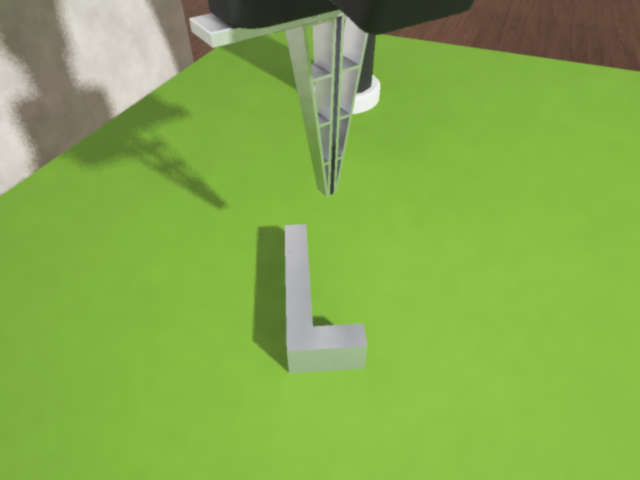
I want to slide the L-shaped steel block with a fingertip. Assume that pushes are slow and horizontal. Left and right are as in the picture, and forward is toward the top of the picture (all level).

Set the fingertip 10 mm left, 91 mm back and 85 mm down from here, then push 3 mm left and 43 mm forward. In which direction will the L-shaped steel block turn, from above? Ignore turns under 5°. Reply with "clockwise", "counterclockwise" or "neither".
neither
